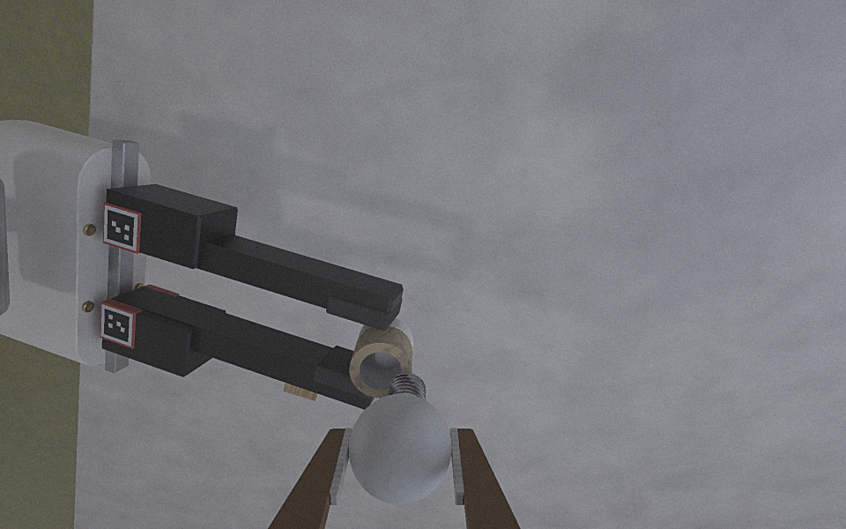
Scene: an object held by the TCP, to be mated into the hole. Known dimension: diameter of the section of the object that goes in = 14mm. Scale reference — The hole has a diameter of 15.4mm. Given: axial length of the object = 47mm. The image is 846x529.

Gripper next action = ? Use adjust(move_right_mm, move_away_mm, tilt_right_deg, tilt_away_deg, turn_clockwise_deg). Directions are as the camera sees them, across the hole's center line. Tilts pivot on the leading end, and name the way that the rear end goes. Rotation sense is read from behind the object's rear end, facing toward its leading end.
adjust(-10.2, -5.3, 2, 0, 0)
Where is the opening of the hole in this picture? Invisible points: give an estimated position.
(380, 371)
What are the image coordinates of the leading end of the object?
(407, 388)
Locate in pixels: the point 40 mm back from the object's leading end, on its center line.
(398, 466)
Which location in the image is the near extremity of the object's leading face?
(409, 372)
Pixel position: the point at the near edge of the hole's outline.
(382, 352)
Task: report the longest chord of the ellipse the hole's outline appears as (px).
42 px
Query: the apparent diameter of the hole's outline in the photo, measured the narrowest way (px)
37 px
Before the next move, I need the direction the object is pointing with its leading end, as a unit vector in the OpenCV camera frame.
[0.03, -0.30, 0.95]
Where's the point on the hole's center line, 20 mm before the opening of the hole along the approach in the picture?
(375, 403)
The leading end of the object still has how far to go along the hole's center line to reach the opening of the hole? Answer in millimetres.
1 mm
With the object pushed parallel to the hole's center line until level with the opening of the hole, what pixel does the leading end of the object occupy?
(407, 386)
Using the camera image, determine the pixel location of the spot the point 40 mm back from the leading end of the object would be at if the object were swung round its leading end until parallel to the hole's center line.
(402, 466)
